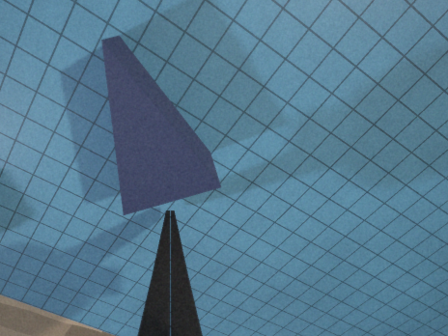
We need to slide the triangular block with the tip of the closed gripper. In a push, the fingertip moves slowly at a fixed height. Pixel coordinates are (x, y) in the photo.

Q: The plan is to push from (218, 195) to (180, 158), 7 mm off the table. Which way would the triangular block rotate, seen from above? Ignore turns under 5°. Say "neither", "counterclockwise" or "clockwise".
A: neither
